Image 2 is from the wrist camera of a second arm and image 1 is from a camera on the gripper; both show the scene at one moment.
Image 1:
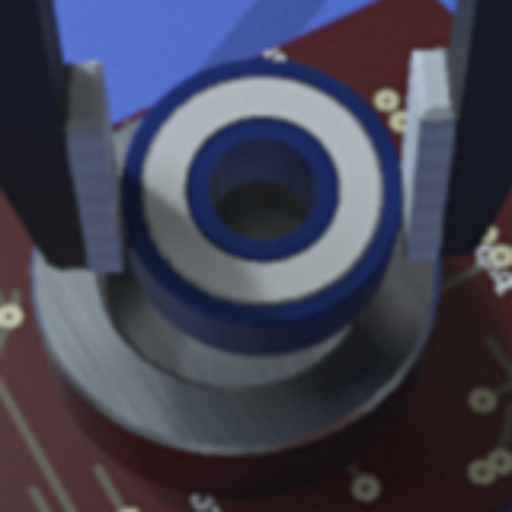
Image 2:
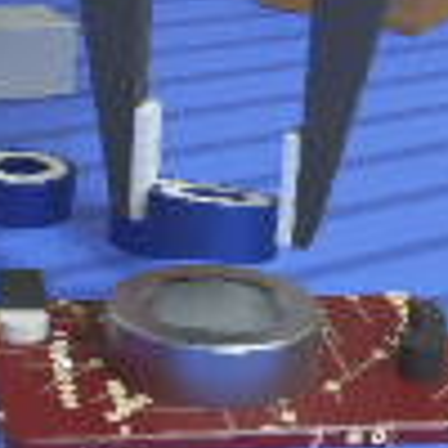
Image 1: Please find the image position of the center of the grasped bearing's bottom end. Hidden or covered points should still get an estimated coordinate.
(260, 227)
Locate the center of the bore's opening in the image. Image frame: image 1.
(235, 263)
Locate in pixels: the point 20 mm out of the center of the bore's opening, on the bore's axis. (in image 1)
(229, 113)
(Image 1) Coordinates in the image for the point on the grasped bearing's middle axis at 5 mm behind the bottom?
(262, 204)
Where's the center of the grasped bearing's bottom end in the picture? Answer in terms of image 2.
(209, 250)
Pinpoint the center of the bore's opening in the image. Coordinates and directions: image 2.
(215, 303)
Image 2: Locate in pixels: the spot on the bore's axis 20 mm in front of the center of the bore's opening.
(226, 171)
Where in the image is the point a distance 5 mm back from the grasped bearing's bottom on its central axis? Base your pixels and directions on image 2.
(213, 216)
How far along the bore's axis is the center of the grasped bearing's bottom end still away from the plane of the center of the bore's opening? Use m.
0.0073 m
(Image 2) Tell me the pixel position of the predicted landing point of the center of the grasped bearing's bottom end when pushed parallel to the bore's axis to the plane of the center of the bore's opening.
(205, 297)
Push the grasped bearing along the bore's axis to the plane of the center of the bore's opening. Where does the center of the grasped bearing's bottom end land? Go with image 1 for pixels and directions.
(261, 277)
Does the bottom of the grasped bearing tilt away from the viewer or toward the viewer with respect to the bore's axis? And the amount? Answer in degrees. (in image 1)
12° away
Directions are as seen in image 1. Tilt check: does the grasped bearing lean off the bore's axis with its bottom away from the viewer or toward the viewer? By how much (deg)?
12° away
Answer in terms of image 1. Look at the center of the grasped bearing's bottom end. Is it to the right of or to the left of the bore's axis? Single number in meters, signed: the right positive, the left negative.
0.0019
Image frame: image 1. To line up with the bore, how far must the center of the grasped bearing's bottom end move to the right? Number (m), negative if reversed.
-0.0019
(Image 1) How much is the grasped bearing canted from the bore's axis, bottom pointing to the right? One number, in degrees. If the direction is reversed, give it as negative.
-1
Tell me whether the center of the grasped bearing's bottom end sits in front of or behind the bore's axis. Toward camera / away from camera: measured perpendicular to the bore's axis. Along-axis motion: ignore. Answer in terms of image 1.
in front
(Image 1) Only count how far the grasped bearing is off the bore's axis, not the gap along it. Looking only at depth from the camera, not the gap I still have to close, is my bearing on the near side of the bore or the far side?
It's on the near side.
